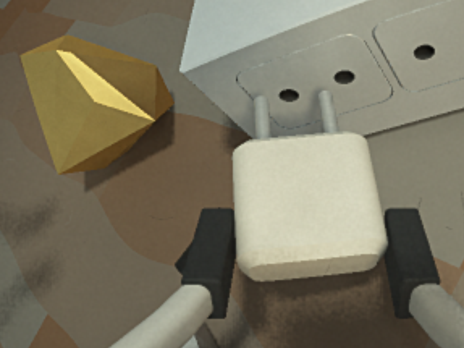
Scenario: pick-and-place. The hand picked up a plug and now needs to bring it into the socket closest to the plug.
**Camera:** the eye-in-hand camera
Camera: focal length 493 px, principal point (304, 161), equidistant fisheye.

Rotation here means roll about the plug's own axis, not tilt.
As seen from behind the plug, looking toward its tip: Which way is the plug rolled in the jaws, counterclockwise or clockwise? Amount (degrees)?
0°
